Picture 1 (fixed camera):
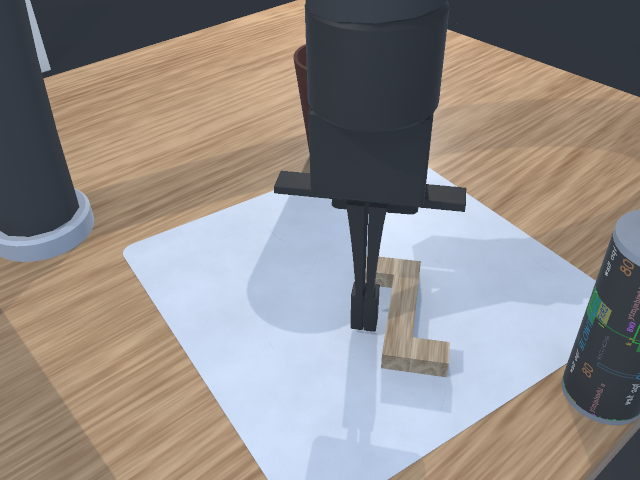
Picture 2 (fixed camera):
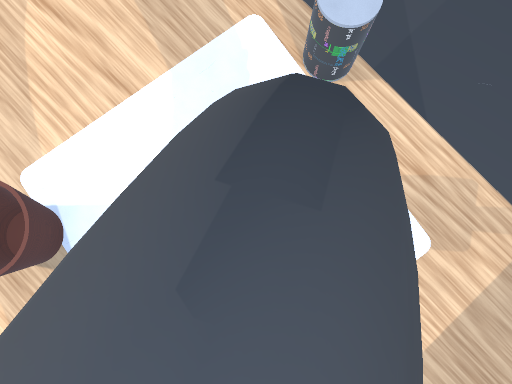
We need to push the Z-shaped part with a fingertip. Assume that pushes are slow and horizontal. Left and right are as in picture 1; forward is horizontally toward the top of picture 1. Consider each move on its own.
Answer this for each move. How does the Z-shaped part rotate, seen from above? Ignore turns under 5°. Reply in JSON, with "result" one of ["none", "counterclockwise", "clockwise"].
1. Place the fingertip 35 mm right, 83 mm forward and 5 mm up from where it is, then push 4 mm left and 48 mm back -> {"result": "none"}
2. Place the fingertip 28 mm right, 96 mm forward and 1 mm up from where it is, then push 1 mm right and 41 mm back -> {"result": "none"}
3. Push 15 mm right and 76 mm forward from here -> {"result": "clockwise"}
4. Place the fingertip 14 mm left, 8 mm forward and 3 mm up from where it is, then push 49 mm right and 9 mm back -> {"result": "counterclockwise"}
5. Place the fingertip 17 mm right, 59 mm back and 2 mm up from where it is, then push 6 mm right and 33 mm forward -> {"result": "none"}
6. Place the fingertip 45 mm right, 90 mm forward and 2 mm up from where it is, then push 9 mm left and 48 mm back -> {"result": "none"}
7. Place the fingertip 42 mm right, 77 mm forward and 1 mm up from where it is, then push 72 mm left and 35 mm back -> {"result": "counterclockwise"}
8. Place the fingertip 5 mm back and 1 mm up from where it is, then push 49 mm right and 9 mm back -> {"result": "counterclockwise"}
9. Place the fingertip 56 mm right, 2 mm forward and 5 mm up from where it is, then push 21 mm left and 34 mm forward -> {"result": "counterclockwise"}
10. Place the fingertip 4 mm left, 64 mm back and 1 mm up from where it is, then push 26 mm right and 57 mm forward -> {"result": "none"}
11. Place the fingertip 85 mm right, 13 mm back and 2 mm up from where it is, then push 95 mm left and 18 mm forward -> {"result": "clockwise"}
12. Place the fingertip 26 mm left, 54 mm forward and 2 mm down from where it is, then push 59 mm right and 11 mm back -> {"result": "clockwise"}
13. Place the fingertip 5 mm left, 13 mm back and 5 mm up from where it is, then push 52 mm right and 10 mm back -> {"result": "counterclockwise"}
